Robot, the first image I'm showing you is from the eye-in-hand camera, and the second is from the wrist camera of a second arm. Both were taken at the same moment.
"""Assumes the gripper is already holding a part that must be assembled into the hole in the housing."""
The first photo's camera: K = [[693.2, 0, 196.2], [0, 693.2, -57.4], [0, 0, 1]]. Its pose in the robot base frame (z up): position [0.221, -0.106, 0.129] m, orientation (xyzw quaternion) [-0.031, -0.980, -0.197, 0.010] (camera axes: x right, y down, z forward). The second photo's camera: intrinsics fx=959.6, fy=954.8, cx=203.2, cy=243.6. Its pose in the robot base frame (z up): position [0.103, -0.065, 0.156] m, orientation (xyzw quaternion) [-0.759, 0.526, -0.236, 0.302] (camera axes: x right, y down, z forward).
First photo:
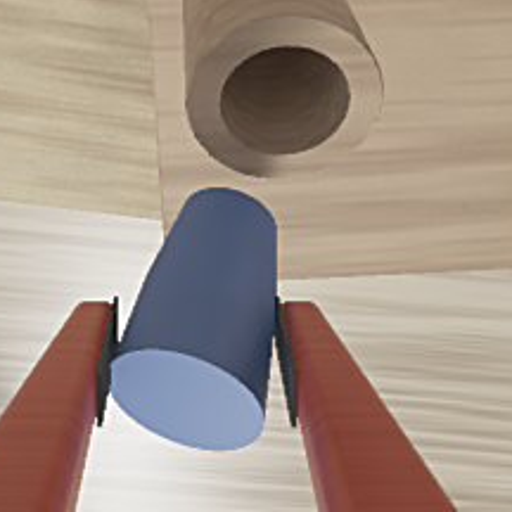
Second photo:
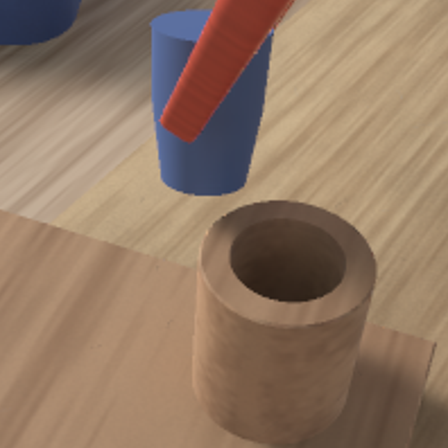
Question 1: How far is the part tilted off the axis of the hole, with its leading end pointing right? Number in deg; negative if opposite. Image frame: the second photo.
1
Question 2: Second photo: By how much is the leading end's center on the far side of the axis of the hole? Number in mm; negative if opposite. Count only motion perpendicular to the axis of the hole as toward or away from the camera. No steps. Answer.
12.9
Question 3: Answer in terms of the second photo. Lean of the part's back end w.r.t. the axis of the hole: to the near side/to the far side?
Far side
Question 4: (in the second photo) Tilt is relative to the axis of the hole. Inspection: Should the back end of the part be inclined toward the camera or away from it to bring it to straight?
The back end should be inclined 17° toward the camera.
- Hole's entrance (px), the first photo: (285, 102)
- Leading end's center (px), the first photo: (229, 222)
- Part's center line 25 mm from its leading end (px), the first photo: (184, 396)
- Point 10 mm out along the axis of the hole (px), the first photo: (296, 148)
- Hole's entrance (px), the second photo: (287, 258)
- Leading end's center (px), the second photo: (203, 178)
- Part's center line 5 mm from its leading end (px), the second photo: (205, 150)
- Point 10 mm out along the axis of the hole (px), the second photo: (294, 213)
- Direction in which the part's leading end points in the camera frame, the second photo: [-0.05, 0.88, 0.47]
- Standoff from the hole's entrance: 4.0 mm
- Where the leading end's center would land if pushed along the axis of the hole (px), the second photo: (202, 195)
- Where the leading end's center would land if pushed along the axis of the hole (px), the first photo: (227, 202)
